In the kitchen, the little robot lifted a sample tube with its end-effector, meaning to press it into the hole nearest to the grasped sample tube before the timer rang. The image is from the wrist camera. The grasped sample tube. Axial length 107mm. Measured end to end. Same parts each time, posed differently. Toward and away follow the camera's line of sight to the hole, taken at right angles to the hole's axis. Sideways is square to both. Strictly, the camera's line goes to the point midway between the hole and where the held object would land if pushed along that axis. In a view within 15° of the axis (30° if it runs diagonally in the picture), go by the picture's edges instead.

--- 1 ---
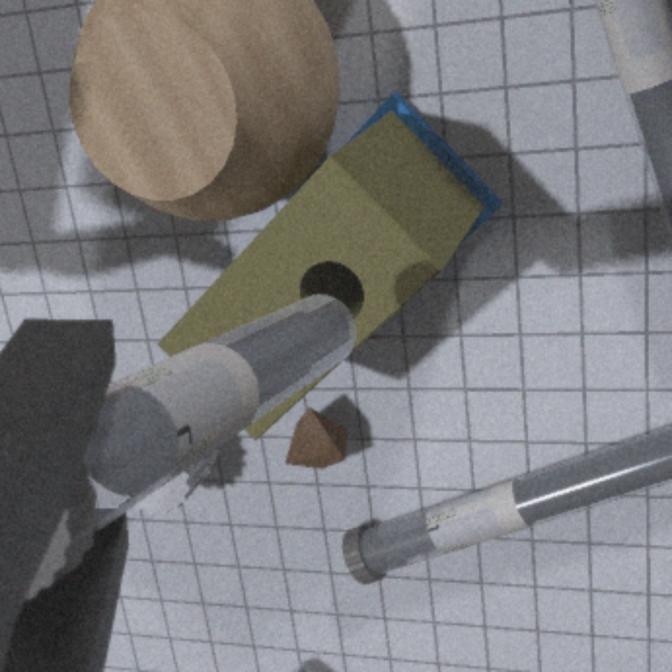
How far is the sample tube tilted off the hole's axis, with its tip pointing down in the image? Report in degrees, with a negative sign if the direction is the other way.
+11.6

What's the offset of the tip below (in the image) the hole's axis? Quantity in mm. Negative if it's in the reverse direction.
-4

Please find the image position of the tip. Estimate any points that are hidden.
(322, 330)

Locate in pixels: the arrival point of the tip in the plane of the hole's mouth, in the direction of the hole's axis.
(365, 279)

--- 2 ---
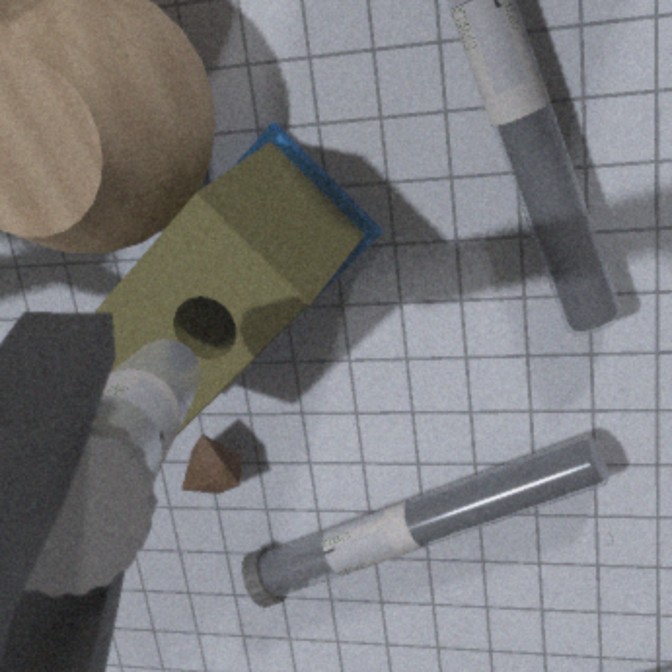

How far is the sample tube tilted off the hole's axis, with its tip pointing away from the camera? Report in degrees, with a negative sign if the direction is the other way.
+25.1

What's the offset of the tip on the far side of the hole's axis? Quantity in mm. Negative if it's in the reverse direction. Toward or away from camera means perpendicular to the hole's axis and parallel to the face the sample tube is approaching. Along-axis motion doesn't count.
-2

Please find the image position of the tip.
(166, 373)

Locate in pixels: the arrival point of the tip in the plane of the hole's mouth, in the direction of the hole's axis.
(214, 324)
